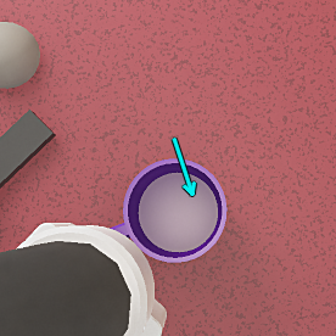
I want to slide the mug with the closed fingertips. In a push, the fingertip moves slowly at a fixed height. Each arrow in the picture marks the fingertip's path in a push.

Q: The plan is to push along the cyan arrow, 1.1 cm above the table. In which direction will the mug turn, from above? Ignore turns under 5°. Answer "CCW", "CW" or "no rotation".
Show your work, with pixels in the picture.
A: The push goes from (174, 139) to (192, 194).
In the picture, it goes mostly down.
The center of mass is at (170, 214).
The push's line passes right of the center of mass.
Pushing down, right of the center of mass, turns it clockwise.
Answer: CW
